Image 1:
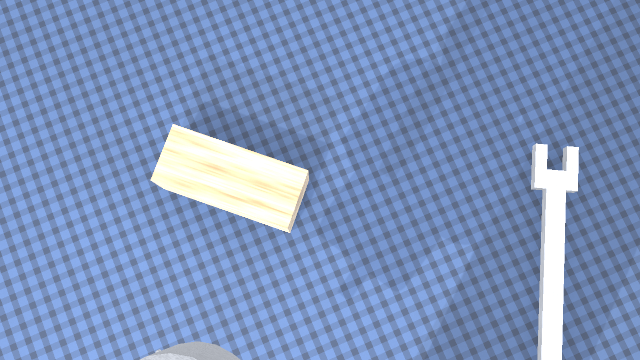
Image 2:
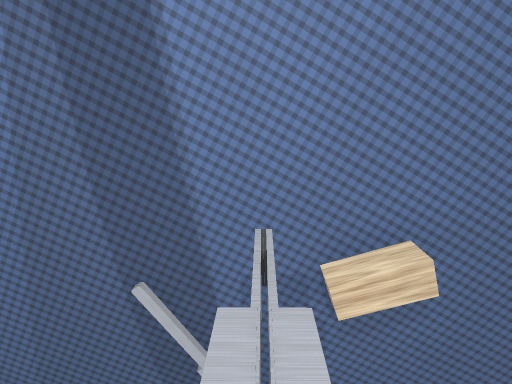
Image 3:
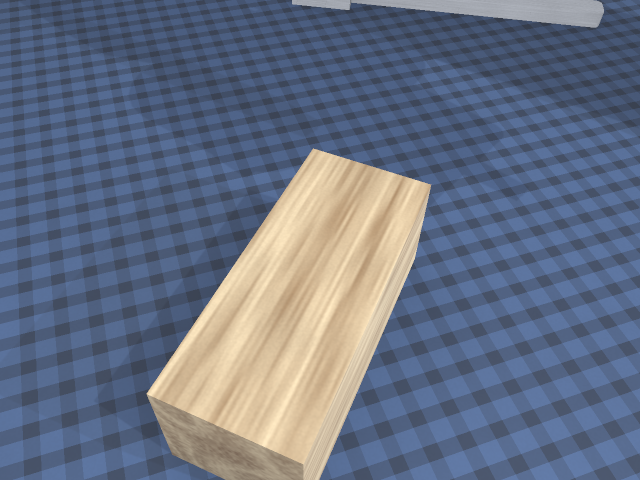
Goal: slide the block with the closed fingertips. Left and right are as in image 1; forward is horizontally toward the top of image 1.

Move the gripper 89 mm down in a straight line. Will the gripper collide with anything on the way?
No
